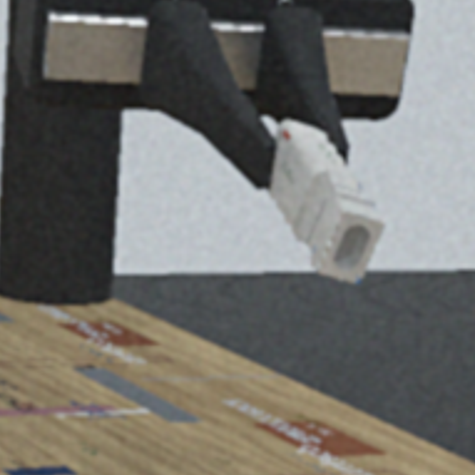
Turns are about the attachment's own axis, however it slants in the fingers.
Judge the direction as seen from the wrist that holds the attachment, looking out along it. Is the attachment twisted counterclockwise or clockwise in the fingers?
Counterclockwise
